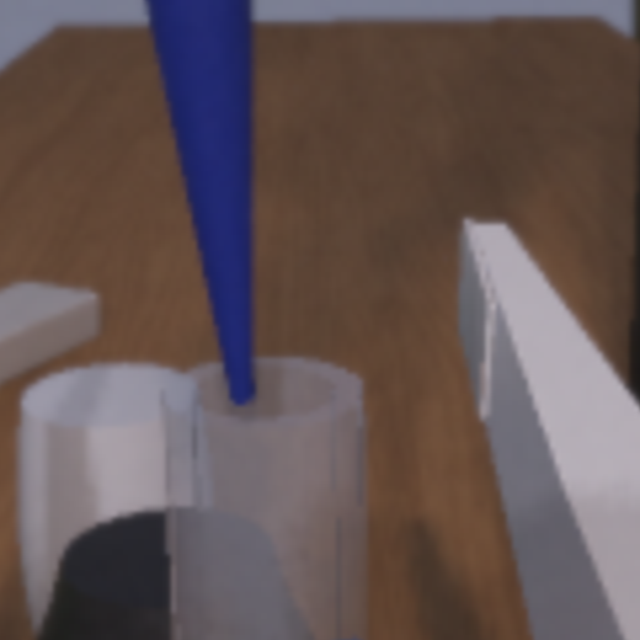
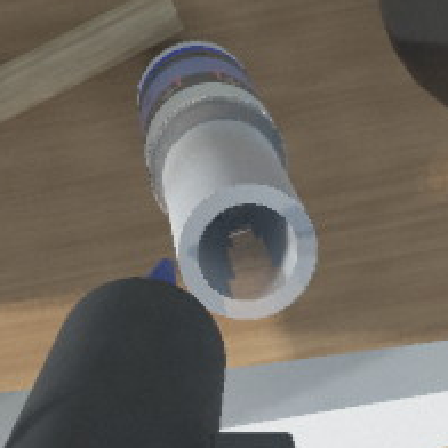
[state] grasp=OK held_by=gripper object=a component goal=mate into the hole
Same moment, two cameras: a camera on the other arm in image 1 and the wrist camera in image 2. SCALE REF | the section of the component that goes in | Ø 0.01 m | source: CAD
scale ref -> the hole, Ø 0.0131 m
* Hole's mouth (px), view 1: [263, 390]
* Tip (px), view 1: [242, 398]
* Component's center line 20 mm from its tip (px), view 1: [217, 169]
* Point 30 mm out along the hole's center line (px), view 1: [254, 60]
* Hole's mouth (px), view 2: [247, 252]
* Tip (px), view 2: [166, 265]
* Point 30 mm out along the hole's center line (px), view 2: [270, 319]
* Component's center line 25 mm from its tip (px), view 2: [153, 312]
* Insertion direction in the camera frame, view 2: [0.00, -0.36, 0.93]
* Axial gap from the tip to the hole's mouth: 0.003 m
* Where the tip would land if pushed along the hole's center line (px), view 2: [165, 259]
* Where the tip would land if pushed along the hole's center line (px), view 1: [243, 437]

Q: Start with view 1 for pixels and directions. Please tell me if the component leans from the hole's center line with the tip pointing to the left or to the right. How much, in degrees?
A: 4.0° right

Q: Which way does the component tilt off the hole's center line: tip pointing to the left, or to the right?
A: Right

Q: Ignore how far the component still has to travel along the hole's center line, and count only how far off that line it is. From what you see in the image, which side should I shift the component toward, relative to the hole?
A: The right

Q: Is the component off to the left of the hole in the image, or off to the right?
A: It's off to the left.

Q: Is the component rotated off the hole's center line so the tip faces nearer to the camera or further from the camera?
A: Further

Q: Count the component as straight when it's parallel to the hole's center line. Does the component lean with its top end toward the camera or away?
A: toward

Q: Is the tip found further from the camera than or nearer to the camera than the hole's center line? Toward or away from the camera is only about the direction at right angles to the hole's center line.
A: Nearer

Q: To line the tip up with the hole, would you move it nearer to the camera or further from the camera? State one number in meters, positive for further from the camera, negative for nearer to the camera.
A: +0.011
